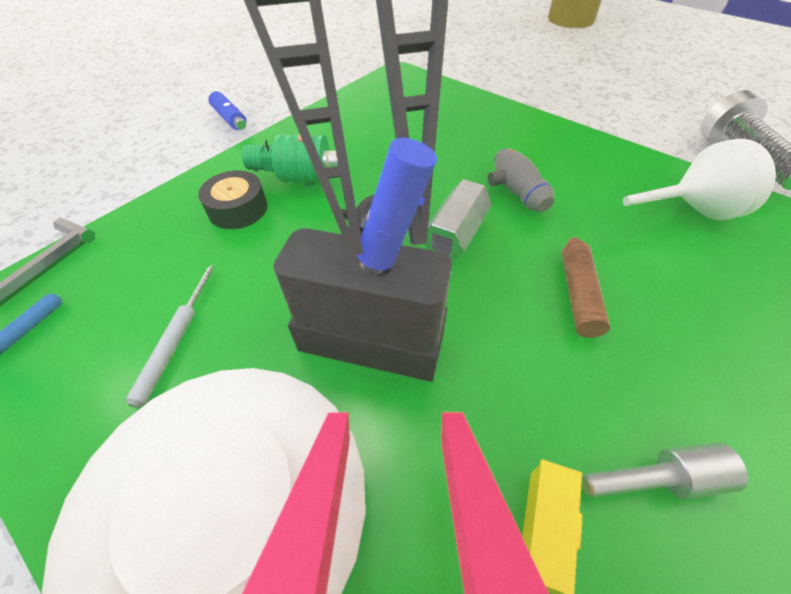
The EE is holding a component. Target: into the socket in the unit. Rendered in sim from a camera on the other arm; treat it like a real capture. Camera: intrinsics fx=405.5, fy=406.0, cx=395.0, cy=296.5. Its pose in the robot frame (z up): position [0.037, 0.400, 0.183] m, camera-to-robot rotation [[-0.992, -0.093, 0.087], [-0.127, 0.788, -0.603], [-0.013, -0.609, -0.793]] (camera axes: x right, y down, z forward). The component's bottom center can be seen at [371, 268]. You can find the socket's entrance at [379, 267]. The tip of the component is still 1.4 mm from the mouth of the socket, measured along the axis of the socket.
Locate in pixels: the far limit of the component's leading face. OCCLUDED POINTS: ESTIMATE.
[370, 261]
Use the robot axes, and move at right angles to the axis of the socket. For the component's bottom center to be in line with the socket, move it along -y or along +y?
-y
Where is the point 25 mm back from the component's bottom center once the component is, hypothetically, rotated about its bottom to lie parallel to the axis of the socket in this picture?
[367, 219]
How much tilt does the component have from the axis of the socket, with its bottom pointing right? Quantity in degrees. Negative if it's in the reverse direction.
-17.8
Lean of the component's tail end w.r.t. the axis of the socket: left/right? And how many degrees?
Right, 17.8°
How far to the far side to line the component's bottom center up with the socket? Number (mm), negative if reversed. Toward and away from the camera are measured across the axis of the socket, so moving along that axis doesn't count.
1
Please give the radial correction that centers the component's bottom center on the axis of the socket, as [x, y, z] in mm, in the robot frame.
[-3.0, -1.8, 0.0]
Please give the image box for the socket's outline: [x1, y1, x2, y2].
[368, 259, 391, 276]
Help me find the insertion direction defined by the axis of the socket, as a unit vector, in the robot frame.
[0.00, 0.00, -1.00]
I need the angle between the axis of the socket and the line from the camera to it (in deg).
41.7°
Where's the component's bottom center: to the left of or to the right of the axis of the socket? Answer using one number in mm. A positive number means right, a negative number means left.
-3
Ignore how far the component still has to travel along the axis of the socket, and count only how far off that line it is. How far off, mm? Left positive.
3 mm
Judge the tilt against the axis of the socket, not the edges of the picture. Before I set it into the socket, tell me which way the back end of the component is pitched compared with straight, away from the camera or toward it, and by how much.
Away from the camera by 1.6°
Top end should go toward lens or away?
toward
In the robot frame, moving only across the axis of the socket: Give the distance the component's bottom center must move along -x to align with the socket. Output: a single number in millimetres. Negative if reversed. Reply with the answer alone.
3
